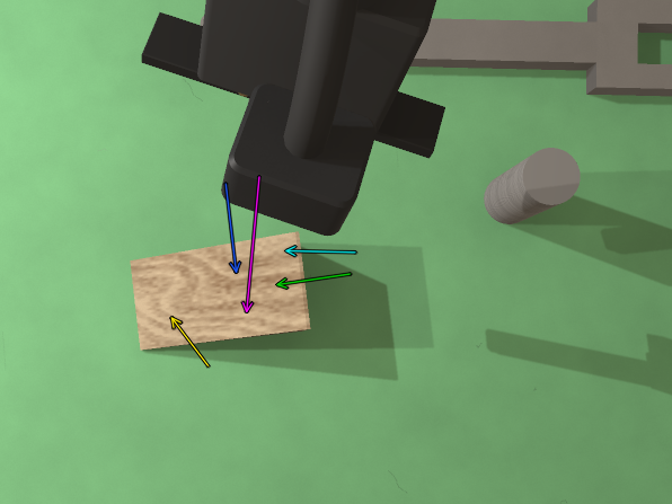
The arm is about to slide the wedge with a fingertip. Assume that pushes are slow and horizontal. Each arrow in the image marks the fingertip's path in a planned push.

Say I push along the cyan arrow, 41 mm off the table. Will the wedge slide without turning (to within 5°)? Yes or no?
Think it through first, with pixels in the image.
The push goes from [355, 252] to [286, 250].
In the image, it goes mostly left.
The center of mass is at [240, 291].
The push's line passes above the center of mass.
Pushing left, above the center of mass, turns it counterclockwise.
Answer: No
